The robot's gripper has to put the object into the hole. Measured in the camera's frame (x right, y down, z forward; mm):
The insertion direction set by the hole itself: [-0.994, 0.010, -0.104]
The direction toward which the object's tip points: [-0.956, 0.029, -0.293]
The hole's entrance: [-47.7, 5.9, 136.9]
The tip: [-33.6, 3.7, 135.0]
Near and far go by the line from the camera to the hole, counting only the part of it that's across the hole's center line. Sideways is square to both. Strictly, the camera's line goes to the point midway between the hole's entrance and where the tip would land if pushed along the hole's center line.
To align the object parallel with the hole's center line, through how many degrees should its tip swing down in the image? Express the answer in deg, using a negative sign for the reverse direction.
-1

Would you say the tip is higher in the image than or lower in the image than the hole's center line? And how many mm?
Higher, 2.0 mm

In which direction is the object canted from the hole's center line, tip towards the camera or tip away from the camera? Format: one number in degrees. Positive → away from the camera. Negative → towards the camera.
-11

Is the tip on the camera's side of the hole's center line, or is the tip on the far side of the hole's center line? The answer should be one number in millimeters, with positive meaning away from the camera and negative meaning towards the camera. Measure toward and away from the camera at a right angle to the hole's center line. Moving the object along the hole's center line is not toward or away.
-3.4
